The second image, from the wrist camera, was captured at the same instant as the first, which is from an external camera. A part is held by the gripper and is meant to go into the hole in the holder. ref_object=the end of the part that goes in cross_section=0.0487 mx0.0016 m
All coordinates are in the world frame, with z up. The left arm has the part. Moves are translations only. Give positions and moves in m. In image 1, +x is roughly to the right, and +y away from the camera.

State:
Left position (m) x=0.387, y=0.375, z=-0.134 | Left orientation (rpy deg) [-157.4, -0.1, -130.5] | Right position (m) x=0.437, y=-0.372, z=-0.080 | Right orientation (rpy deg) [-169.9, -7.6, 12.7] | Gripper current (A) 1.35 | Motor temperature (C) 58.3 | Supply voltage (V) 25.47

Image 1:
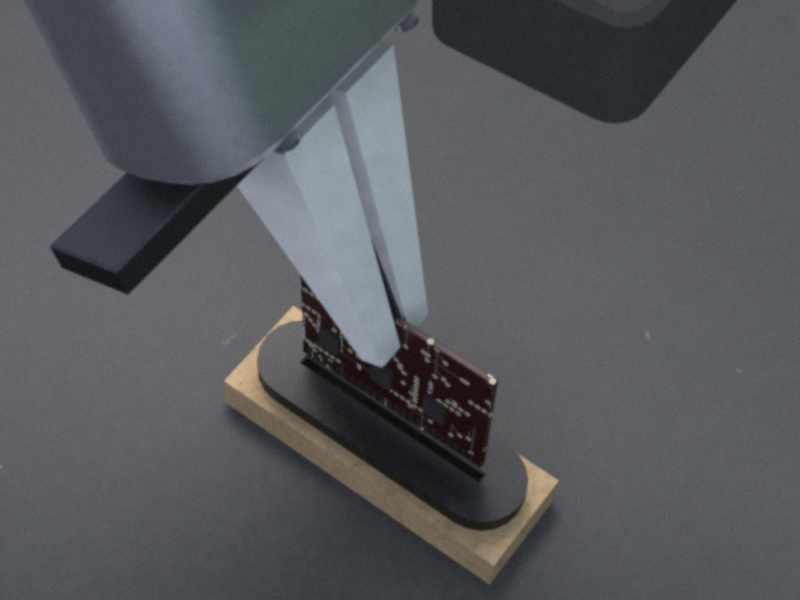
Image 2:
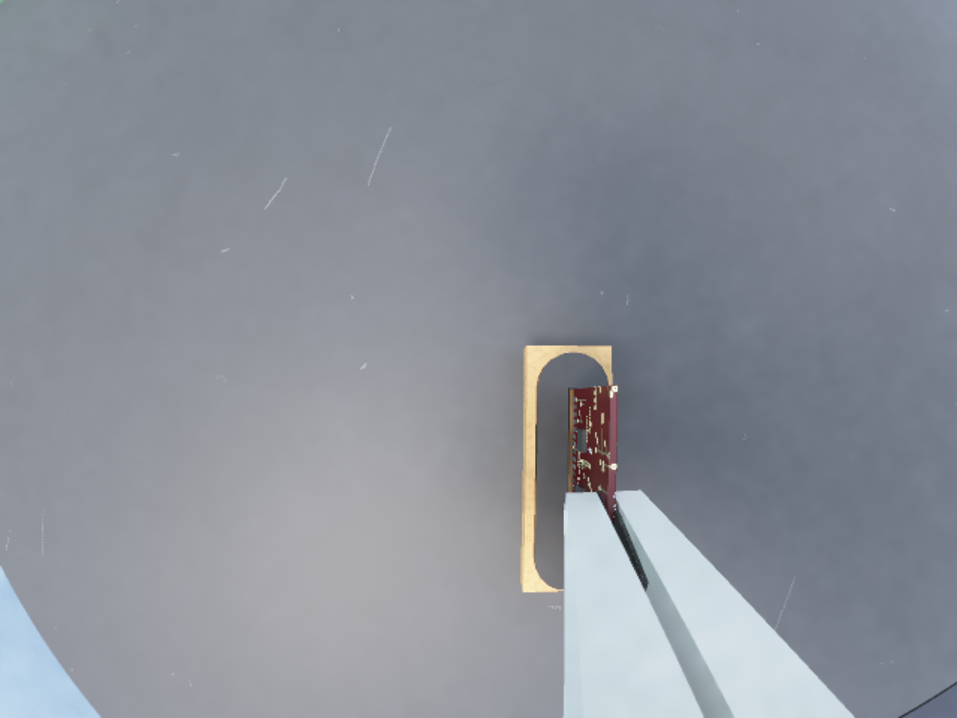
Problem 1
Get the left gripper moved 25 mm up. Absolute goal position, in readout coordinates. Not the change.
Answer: x=0.387, y=0.375, z=-0.109
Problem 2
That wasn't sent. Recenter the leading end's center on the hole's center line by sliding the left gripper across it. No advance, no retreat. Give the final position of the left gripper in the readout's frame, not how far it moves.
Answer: x=0.387, y=0.375, z=-0.134
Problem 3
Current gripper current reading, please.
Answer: 1.35 A
